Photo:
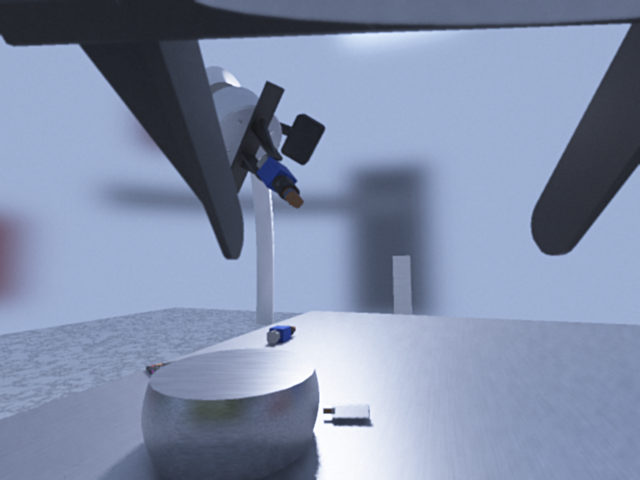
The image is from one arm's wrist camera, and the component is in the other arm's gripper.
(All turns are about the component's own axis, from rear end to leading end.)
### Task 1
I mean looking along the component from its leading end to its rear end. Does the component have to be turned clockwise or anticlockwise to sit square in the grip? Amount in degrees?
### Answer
16° anticlockwise

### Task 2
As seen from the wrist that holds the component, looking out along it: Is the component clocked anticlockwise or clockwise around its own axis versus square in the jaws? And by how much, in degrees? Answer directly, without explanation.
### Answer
16° anticlockwise

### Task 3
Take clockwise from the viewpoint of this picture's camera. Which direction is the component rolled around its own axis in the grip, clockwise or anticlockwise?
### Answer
clockwise

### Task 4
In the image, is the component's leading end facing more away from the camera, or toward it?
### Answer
toward
